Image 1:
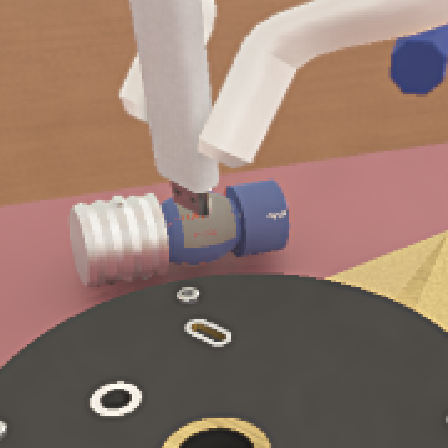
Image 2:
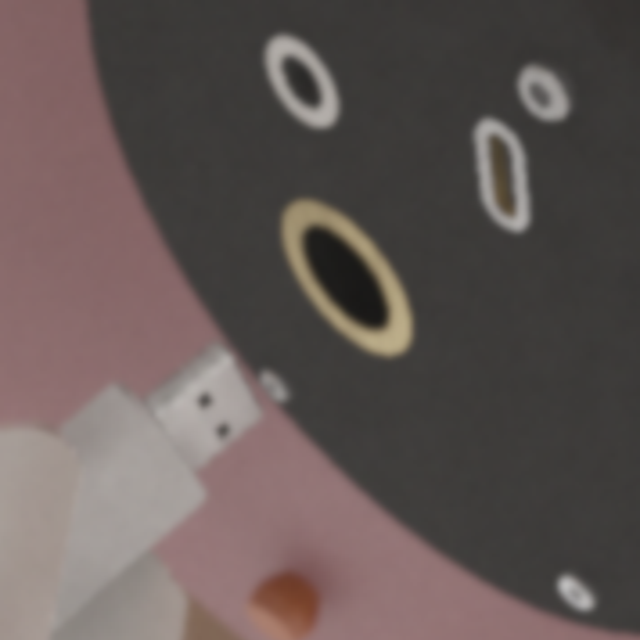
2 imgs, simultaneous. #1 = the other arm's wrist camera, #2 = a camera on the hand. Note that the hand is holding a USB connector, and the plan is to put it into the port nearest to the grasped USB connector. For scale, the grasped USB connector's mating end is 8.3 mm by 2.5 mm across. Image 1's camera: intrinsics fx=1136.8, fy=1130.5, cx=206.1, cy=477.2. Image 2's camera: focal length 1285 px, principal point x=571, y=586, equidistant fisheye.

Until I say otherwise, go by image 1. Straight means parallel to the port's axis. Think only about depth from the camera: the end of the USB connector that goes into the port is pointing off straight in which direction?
Away from the camera
